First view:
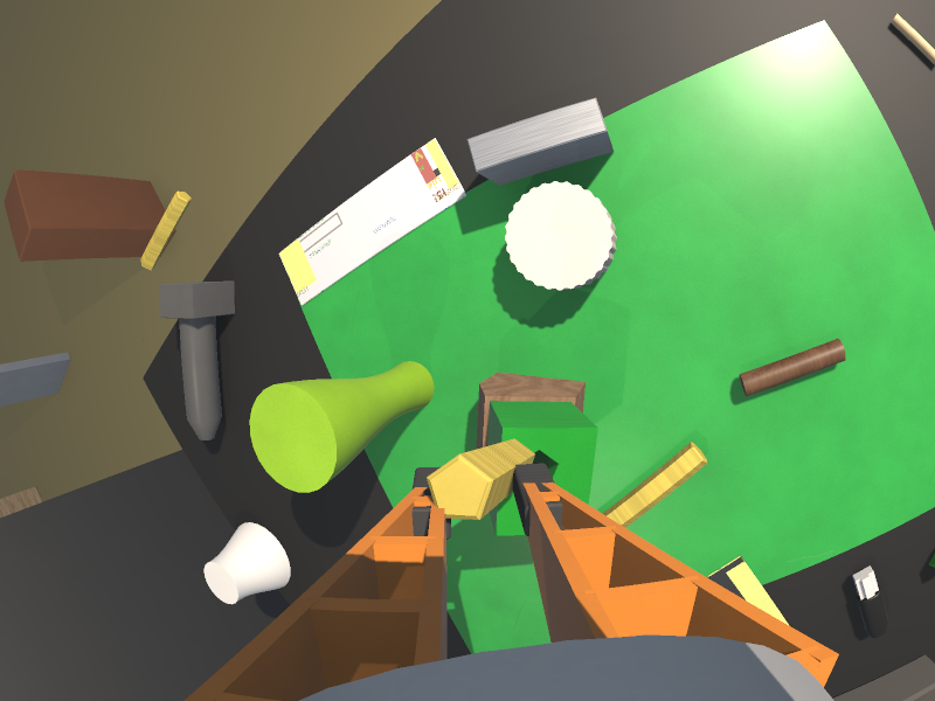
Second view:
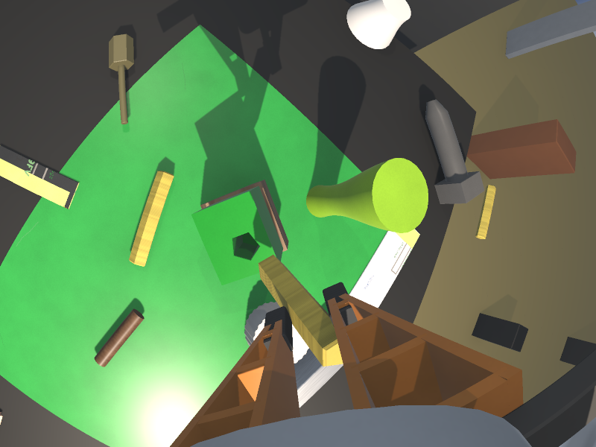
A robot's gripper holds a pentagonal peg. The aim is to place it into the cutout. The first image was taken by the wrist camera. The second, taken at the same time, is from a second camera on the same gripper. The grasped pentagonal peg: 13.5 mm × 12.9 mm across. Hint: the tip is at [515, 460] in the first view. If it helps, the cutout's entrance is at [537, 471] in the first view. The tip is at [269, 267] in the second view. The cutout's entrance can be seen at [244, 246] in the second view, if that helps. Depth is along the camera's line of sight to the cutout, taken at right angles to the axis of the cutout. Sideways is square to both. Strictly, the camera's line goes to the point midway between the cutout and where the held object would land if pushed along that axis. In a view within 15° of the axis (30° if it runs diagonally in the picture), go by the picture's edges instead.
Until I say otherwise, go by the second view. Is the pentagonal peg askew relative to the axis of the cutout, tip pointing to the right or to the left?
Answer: left
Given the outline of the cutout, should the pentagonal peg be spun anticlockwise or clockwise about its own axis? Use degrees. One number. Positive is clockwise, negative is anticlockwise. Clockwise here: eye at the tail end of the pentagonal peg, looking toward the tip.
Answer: 3
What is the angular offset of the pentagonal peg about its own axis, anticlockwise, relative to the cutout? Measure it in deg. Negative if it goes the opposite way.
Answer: 3
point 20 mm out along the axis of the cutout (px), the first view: [550, 494]
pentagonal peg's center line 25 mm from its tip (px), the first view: [500, 468]
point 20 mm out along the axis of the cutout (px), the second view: [238, 257]
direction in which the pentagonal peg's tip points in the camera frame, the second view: [-0.39, -0.31, 0.87]
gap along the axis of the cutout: 17 mm
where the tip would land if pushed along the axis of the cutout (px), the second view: [272, 257]
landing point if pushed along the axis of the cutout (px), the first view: [507, 443]
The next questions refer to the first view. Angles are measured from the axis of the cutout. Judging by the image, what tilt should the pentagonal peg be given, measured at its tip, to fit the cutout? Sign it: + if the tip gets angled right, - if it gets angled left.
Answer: -10°
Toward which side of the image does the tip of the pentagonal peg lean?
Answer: Right
